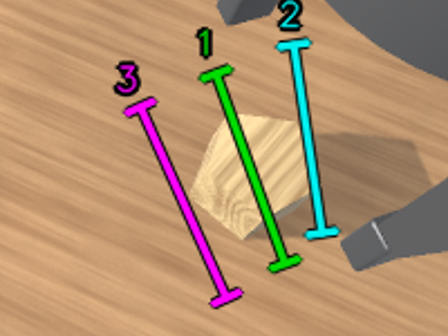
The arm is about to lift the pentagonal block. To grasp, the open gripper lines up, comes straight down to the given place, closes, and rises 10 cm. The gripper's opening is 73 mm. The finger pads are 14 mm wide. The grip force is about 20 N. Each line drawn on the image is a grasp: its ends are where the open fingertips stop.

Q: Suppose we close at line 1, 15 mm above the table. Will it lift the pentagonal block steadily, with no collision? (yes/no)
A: yes
